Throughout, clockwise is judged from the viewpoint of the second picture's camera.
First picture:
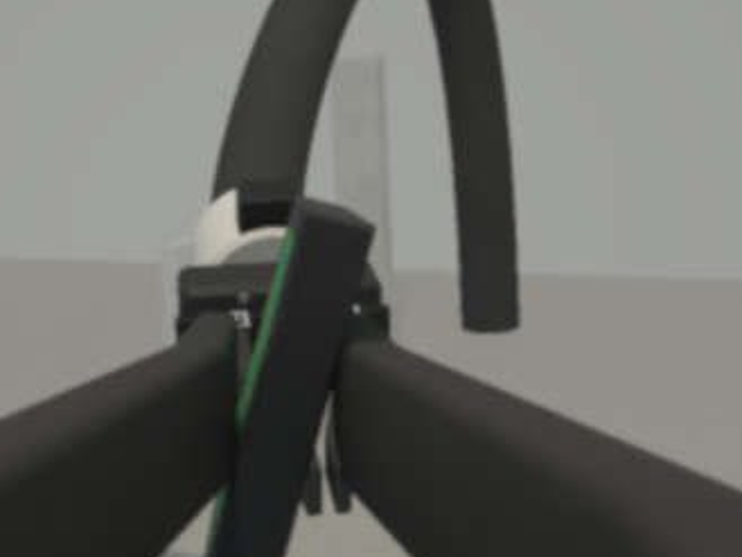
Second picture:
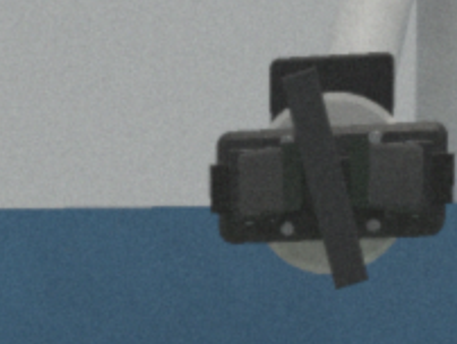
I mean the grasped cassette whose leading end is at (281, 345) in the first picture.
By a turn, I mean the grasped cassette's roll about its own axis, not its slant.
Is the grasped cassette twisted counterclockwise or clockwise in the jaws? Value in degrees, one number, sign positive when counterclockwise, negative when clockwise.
15
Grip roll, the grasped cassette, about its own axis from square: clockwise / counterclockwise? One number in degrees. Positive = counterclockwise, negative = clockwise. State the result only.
15
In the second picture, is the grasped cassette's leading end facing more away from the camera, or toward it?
Toward
